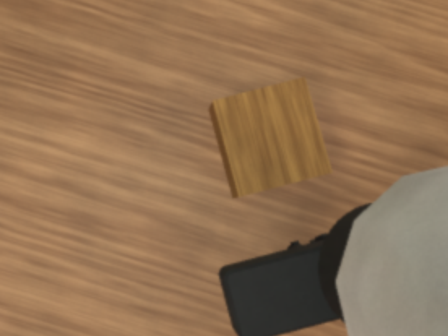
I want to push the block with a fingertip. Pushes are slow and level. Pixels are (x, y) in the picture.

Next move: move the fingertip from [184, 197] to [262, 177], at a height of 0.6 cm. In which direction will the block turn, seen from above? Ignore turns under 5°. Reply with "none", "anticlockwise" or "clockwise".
anticlockwise
